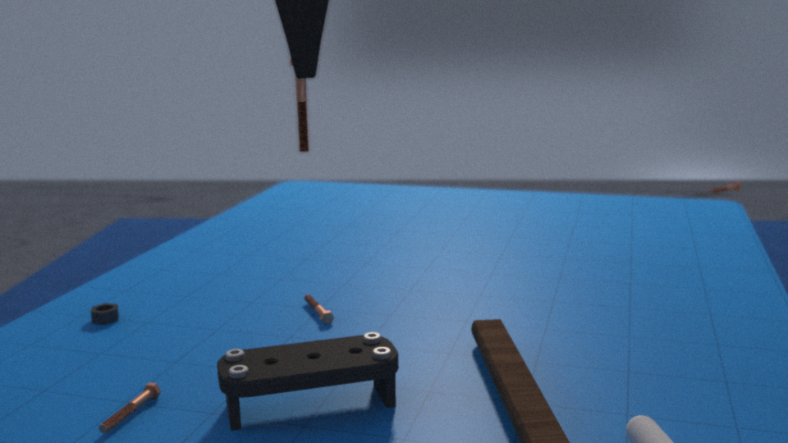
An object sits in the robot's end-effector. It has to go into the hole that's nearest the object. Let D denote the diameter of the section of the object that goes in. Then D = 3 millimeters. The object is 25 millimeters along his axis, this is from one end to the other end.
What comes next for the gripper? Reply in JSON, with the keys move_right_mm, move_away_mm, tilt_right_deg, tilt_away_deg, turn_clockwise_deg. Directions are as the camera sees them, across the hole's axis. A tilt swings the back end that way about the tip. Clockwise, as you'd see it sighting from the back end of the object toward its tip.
{"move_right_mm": 0.0, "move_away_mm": -0.1, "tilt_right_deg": 0, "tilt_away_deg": 0, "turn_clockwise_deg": 0}

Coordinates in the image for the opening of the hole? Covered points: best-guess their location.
(313, 355)

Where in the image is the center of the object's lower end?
(304, 151)

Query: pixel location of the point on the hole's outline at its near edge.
(313, 358)

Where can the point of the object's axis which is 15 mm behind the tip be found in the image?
(301, 96)

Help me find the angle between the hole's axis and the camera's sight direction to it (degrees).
66°

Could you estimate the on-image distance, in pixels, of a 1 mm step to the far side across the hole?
1.4

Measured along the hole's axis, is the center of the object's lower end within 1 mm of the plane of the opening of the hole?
no

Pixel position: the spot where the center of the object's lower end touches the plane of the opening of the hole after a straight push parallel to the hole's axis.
(313, 355)

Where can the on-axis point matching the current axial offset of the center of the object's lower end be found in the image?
(304, 151)
